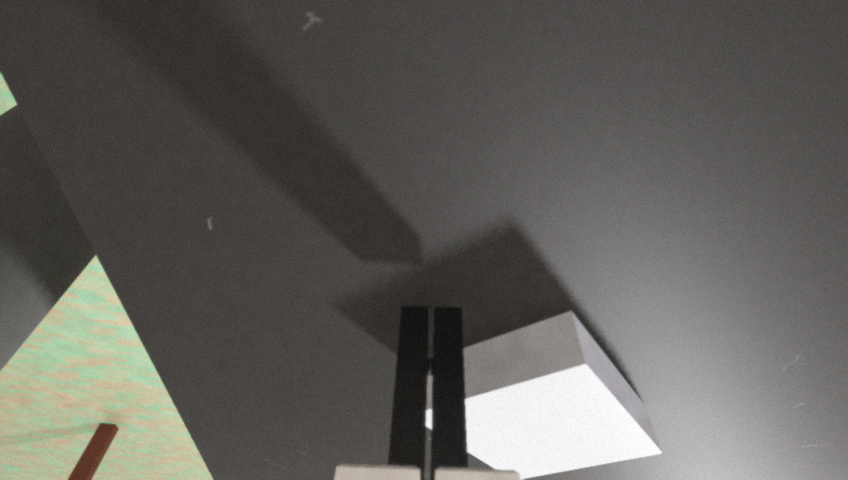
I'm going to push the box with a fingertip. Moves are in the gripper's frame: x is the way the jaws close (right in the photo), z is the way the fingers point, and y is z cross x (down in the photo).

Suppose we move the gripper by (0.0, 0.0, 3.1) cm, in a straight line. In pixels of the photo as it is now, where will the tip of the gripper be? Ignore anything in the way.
(432, 247)

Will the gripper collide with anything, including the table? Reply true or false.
true
